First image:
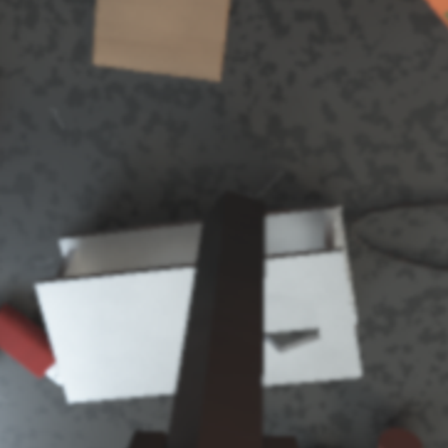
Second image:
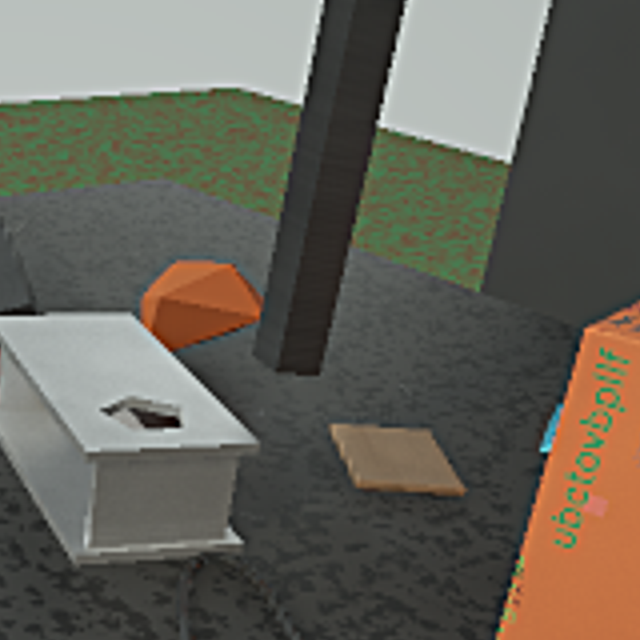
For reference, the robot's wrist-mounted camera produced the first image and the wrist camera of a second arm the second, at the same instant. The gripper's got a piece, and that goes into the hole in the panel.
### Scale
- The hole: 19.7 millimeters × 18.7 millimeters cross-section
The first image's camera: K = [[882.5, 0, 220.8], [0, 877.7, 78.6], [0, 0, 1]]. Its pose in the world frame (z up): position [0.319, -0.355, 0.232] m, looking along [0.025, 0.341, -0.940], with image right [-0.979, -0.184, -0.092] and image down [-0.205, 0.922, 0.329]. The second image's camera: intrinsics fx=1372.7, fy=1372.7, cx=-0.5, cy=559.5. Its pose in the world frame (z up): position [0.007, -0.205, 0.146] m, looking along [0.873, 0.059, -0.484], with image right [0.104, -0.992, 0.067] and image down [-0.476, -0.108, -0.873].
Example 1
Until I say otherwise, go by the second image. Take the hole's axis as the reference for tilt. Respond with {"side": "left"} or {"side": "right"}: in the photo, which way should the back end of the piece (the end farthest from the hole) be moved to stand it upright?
{"side": "left"}
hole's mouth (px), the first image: (286,322)
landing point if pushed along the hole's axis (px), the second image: (283,396)
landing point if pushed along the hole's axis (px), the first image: (240,204)
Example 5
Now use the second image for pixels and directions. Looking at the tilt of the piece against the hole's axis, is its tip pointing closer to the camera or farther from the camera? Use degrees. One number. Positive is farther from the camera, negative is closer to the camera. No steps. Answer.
2
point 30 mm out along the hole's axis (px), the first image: (283,396)
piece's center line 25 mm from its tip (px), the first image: (233,271)
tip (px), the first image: (237,220)
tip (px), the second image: (289,362)
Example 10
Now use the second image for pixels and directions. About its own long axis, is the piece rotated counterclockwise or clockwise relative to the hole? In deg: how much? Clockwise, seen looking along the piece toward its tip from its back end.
10° clockwise
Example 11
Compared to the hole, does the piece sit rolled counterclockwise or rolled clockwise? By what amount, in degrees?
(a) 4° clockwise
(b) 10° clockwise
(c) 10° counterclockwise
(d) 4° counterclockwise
b
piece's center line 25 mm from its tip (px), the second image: (312,258)
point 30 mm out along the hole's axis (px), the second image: (162,284)
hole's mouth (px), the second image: (145,414)
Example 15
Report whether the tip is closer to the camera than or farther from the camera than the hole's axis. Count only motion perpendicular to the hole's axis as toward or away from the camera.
farther
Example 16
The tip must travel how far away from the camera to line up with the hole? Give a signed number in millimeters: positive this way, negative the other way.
-22.1
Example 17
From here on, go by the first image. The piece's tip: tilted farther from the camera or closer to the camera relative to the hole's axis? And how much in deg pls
1° farther
